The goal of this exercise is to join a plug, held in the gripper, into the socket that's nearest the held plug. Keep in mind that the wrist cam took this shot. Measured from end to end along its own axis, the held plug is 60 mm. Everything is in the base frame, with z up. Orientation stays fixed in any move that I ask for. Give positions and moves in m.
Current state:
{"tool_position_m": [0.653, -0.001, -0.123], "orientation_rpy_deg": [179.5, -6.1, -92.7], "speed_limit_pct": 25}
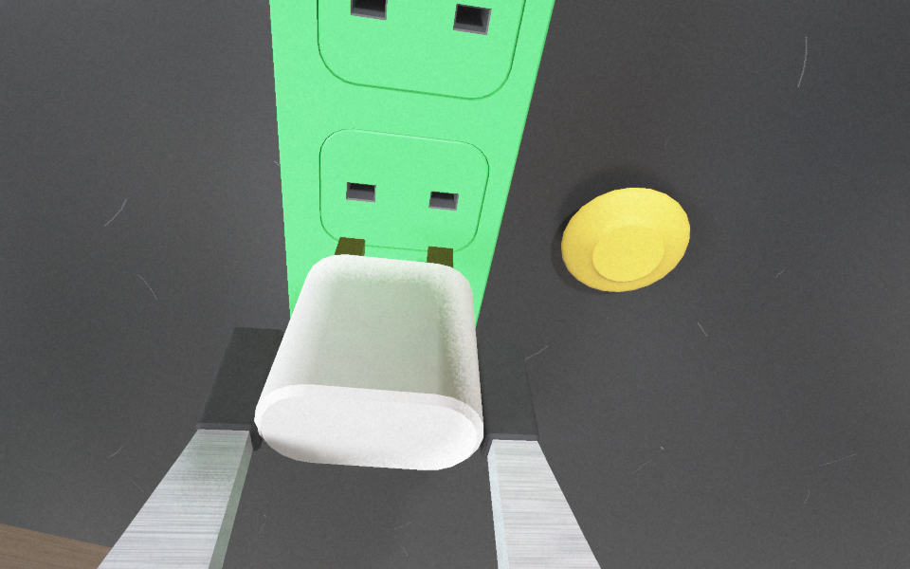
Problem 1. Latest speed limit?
25%
